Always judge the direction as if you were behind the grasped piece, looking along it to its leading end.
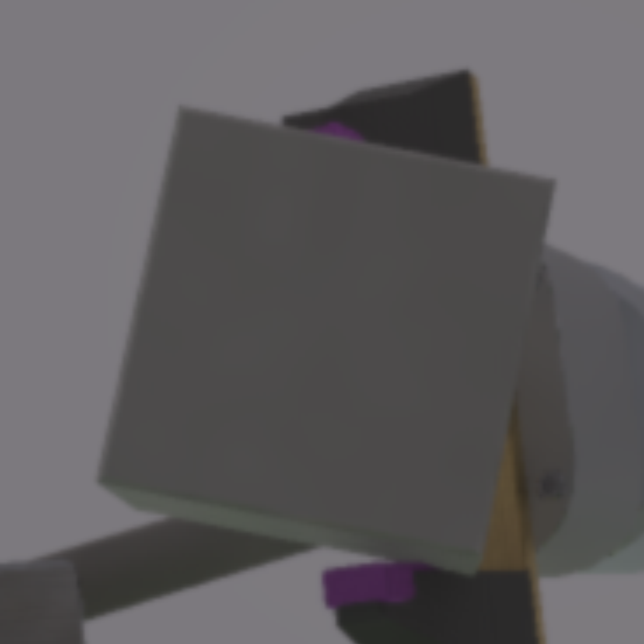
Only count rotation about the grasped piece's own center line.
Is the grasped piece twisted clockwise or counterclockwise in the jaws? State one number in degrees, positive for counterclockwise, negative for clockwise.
18
